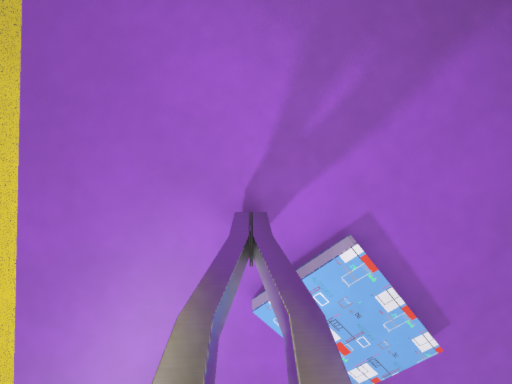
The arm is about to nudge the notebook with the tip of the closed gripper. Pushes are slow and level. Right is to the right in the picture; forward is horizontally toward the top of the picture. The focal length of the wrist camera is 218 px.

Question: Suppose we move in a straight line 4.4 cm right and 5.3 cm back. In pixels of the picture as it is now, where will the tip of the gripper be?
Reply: (314, 289)

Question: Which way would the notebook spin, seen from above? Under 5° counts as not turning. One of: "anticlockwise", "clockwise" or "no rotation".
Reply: no rotation
